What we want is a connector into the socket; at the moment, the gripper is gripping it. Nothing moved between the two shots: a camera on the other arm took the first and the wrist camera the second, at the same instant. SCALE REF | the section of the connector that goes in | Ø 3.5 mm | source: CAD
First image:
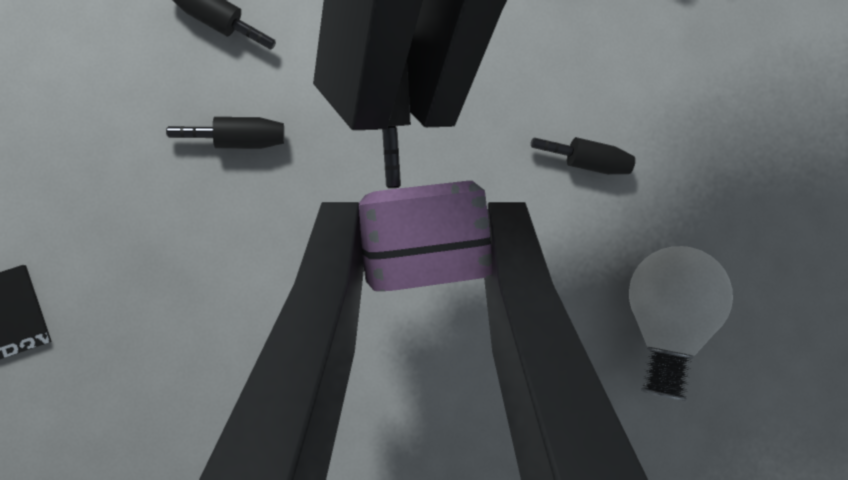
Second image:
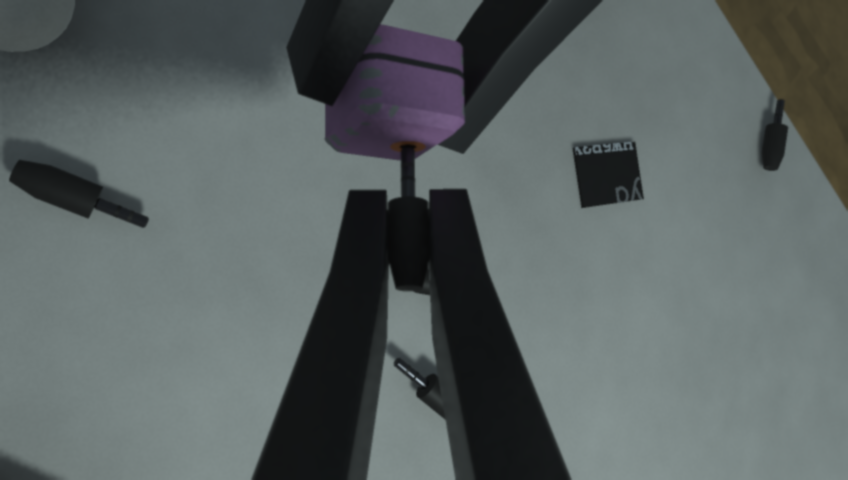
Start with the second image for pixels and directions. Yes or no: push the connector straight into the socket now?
No. Swing the connector's rear end 6° away from the viewer, pivoting on its tip. Then guide it straight in.

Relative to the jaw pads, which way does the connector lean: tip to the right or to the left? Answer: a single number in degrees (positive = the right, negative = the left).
0
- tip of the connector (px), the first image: (393, 188)
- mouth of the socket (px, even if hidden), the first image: (393, 190)
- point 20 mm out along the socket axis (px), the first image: (382, 103)
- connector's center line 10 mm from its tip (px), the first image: (390, 143)
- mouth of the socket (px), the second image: (408, 146)
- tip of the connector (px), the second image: (407, 148)
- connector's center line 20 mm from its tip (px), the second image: (408, 227)
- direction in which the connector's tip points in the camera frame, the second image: [-0.02, -0.96, 0.29]
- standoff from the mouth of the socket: 0.6 mm
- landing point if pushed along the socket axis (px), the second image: (407, 146)
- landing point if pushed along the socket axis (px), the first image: (393, 190)

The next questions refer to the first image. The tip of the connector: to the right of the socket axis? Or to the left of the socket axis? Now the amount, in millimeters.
0.2 mm right

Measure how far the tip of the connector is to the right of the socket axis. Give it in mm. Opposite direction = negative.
0.2
